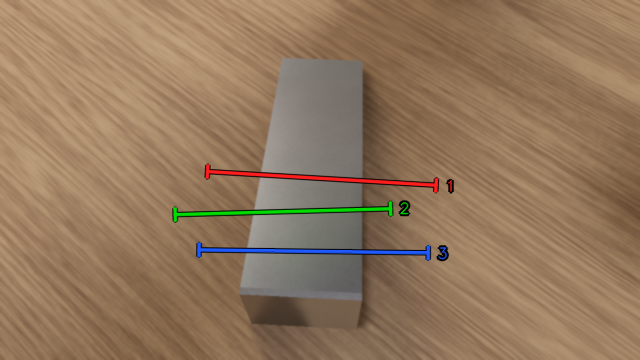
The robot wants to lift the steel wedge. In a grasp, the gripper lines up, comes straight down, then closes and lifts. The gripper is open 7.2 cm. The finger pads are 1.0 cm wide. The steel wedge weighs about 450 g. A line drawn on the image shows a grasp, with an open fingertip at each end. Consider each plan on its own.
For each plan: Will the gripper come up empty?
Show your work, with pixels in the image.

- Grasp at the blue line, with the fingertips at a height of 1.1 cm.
Open fingertips: [199, 249] and [428, 252]
Way in: clear.
The fingers overlap it by 1.4 cm from their tips.
Width at the pads: 3.2 cm
Once gripped, the pads press on it head-on.
Weight: about 450 g
Center of mass: [311, 200], 1.9 cm horizontally from the middle of where it's gripped
The pads can hold that.
Answer: No

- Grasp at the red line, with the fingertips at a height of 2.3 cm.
Open fingertips: [207, 171] and [436, 185]
Way in: clear.
Between the pads: nothing. They close 0.2 cm short of it.
Answer: Yes
